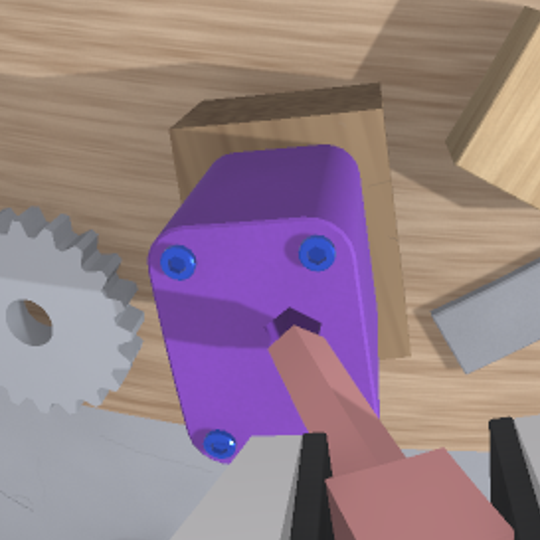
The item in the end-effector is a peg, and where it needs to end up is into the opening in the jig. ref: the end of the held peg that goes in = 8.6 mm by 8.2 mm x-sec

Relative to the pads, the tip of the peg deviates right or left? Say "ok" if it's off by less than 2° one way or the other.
Left

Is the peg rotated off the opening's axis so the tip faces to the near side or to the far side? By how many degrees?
Far side, 6°

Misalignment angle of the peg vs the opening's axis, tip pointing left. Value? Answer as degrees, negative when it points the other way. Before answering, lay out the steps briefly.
Tip at (296,350)
30 mm back along its center line: (363,464)
If it were straight, that would be at (274,477)
The difference has a component of 85.6 px right
At about 9.01 px/mm, that's 85.6 / 9.01 = 9.5 mm
Its tail end leans asin(9.5 / 30) = 18° that way, so its tip points left
=> 18

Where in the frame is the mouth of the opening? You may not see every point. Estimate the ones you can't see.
(294,333)

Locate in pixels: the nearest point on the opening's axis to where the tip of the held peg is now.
(290,351)

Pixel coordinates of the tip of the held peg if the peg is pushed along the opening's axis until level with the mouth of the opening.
(300,333)
